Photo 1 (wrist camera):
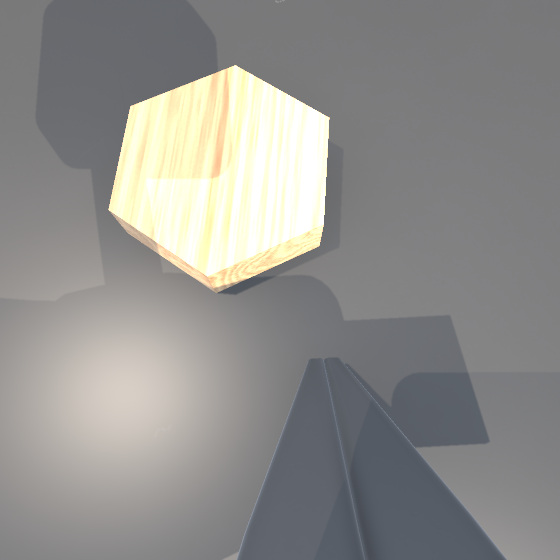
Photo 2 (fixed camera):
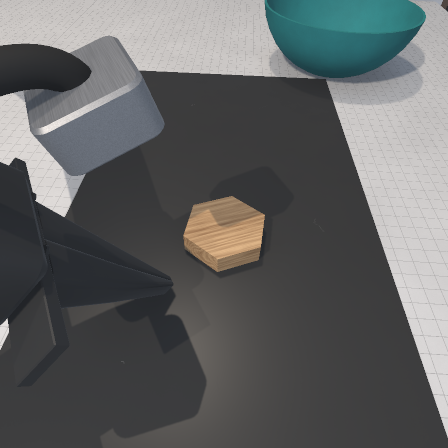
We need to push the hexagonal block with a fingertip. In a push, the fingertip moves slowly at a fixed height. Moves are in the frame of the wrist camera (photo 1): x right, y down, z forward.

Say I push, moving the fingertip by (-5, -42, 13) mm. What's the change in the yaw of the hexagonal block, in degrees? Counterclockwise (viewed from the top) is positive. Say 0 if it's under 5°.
16
